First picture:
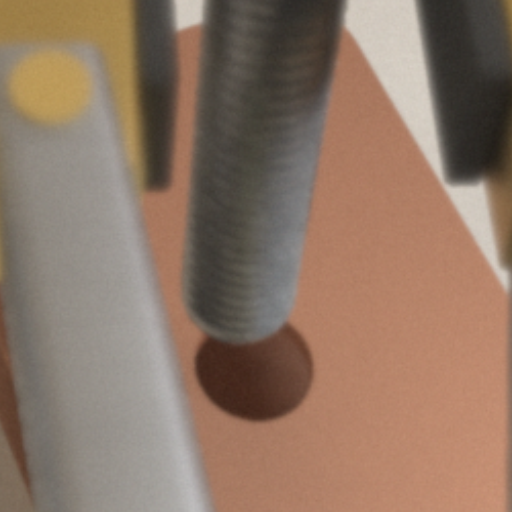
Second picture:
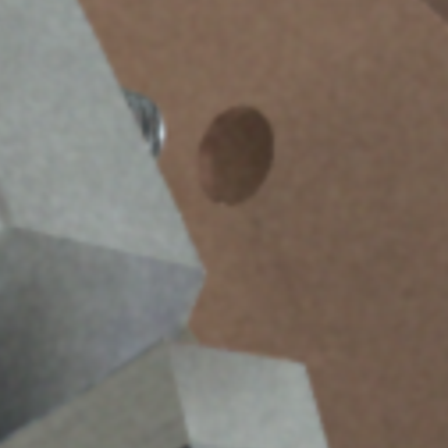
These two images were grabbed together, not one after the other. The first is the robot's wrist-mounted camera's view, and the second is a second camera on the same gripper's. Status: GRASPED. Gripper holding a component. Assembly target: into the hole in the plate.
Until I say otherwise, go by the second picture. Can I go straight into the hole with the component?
No. Shift the component 1.9 mm toward the top of the picture and 2.0 mm to the near side. Then guide it straight in.
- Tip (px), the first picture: (237,293)
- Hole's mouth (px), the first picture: (253,364)
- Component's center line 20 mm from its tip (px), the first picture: (252,171)
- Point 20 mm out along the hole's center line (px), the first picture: (278,256)
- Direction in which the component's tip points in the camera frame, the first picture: [0.00, 0.66, 0.75]
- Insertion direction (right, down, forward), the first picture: [-0.03, 0.66, 0.75]
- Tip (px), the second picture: (133,142)
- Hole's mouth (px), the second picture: (234,155)
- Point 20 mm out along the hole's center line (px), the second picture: (108,113)
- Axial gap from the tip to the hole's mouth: 13.5 mm
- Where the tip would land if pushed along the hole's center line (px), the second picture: (216,168)
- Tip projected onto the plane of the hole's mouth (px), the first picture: (223,364)
